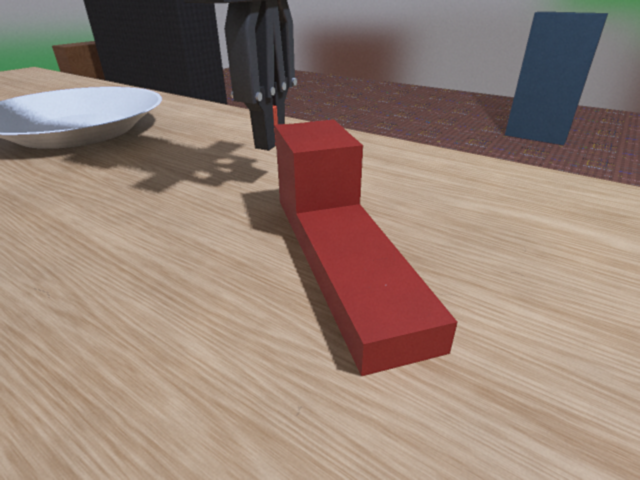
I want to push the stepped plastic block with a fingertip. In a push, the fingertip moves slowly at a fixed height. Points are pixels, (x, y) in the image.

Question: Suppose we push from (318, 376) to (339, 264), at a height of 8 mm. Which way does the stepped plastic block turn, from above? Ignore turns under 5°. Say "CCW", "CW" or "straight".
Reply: CCW
